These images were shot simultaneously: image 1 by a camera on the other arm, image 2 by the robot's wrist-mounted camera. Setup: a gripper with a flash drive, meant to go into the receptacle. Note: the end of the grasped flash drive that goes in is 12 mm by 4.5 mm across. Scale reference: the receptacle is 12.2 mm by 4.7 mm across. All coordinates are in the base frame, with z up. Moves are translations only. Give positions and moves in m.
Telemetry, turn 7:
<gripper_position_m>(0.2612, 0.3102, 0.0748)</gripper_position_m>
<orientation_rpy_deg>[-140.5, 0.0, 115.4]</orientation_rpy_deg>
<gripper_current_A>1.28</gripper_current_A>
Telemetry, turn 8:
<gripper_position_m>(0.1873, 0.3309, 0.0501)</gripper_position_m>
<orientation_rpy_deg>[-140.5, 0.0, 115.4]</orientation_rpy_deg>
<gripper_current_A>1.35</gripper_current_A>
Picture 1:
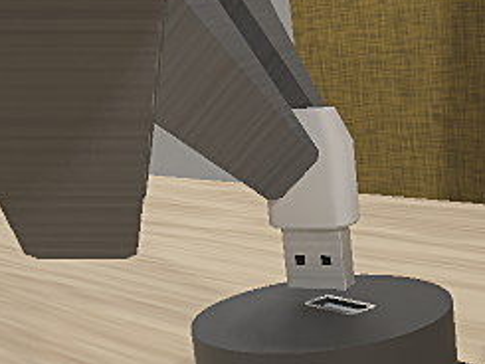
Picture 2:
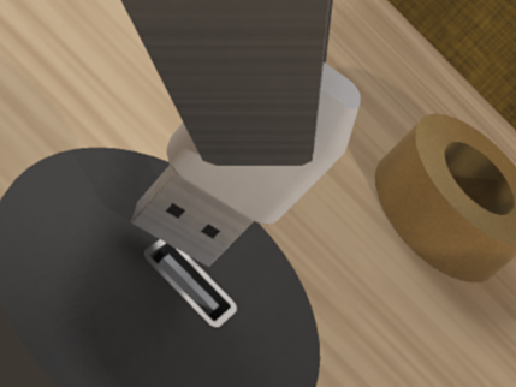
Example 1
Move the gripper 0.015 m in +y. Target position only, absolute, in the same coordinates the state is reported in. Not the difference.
(0.1873, 0.3459, 0.0501)

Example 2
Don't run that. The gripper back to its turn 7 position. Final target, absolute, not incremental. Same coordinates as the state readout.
(0.2612, 0.3102, 0.0748)

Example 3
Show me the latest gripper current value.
1.35 A
